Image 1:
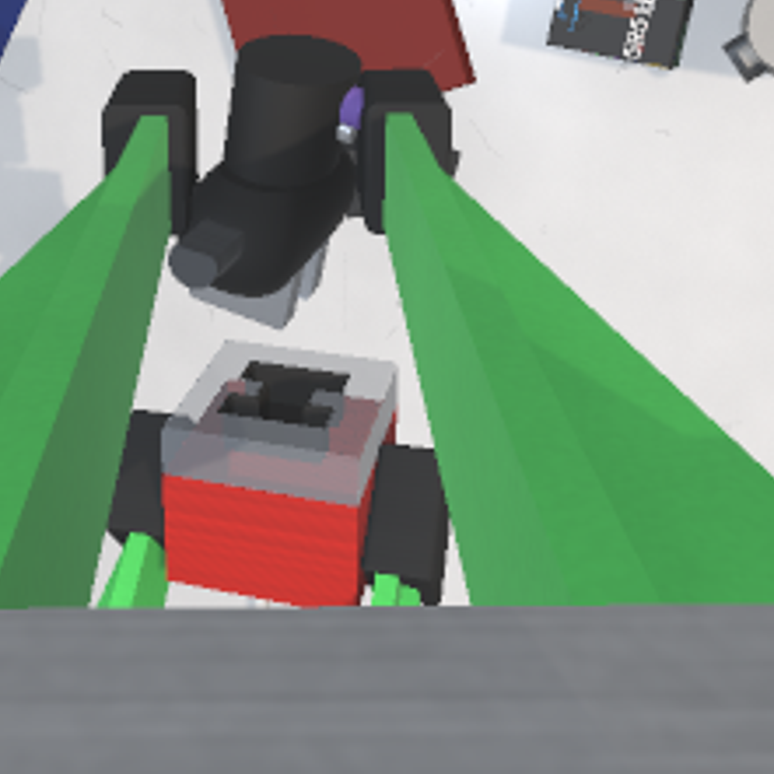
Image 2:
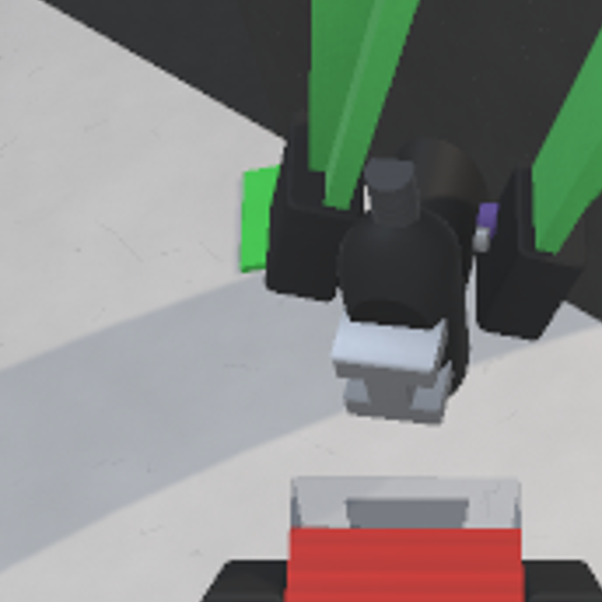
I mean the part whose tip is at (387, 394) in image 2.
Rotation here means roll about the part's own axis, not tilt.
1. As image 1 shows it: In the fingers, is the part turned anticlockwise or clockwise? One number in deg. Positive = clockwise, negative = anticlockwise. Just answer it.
23
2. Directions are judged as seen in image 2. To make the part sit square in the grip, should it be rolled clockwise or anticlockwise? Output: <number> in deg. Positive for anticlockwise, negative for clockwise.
-23
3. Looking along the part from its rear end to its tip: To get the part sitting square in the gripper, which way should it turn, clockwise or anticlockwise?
Anticlockwise
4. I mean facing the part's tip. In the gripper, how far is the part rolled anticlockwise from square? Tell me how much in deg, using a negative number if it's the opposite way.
23
